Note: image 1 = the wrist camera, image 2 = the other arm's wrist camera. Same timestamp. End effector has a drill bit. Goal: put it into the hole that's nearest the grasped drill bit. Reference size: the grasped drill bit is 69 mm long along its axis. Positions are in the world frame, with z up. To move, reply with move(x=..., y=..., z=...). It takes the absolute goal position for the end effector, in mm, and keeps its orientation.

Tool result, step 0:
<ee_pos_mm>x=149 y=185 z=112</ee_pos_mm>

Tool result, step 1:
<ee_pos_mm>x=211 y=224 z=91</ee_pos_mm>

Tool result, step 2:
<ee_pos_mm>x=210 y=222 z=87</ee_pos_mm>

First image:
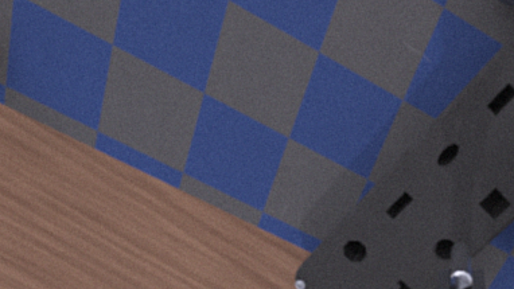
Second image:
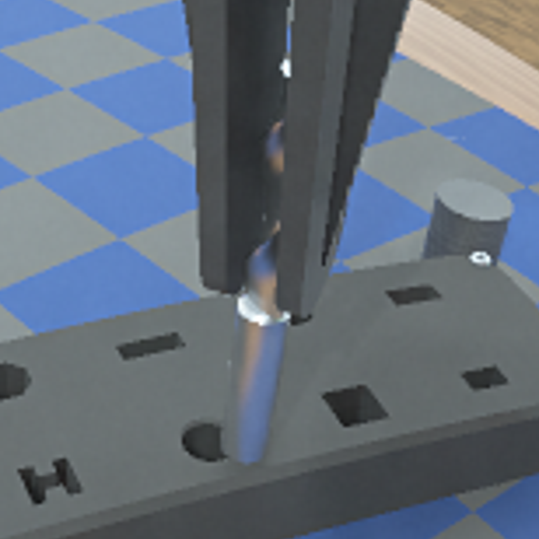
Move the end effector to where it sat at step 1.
move(x=211, y=224, z=91)
